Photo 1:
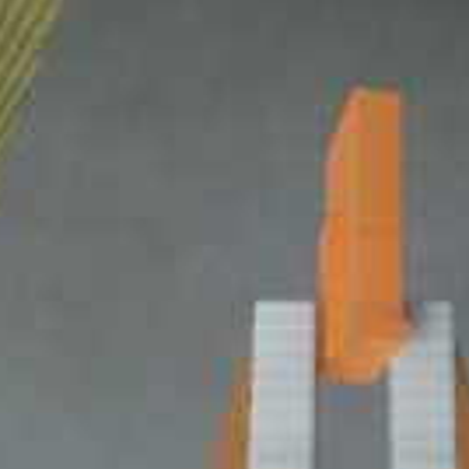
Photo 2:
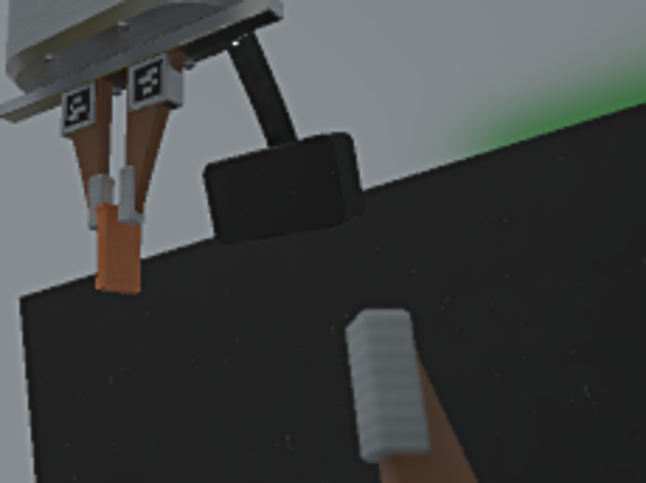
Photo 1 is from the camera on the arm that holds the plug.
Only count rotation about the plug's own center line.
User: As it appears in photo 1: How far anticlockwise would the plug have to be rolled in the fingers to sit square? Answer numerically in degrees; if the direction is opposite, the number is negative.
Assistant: +12.9
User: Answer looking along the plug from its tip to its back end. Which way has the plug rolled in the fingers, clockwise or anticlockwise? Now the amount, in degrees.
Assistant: anticlockwise, 12.9 degrees
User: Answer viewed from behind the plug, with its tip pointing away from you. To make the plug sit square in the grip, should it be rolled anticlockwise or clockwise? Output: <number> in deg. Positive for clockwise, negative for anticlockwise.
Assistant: -12.9
